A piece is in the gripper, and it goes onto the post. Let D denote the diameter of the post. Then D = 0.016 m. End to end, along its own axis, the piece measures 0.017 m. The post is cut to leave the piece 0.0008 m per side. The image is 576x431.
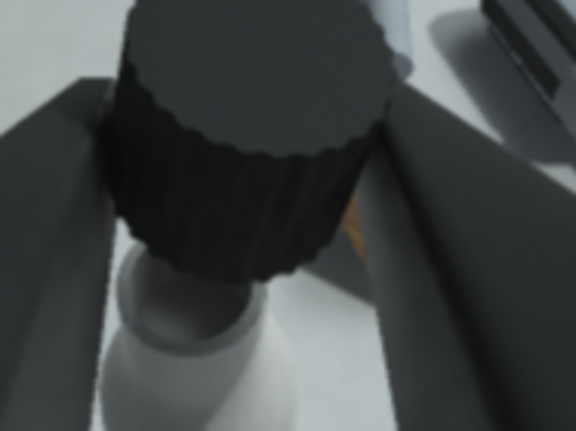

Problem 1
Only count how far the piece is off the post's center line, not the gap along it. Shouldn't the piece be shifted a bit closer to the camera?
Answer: No
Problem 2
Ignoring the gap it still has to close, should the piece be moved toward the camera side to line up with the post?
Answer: No
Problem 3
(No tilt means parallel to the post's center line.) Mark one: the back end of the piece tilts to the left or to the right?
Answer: right
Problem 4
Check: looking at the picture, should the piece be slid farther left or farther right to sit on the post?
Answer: Farther left
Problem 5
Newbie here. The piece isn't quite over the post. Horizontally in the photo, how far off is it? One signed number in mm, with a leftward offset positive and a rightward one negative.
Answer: -4.0 mm
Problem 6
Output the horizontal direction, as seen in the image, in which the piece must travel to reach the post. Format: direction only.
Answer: left
